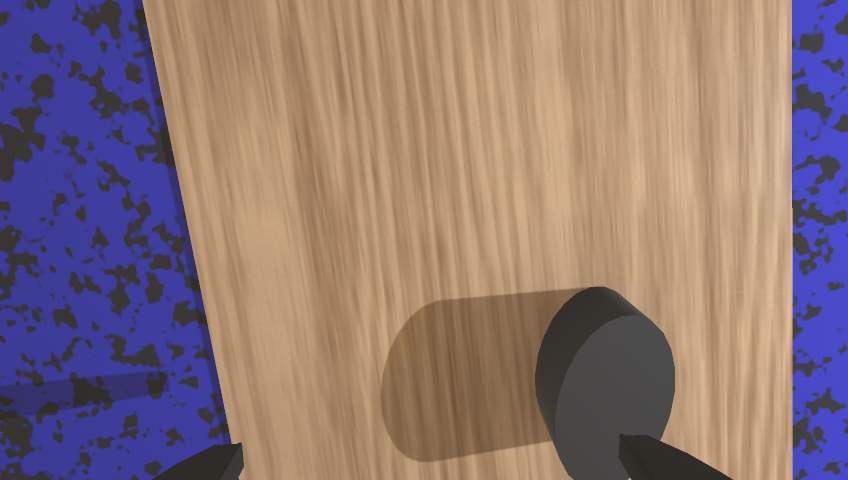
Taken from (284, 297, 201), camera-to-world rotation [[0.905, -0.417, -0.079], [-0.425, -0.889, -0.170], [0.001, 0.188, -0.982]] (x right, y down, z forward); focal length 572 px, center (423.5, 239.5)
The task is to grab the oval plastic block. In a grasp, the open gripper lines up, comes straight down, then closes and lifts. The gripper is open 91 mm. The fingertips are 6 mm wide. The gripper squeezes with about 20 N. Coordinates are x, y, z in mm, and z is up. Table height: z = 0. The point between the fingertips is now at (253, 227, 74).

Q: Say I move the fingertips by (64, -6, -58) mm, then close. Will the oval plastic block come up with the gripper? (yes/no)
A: no

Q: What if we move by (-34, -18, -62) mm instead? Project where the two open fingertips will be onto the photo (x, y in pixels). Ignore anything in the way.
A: (237, 434) and (491, 429)

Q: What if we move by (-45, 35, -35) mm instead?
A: (90, 349) and (396, 342)
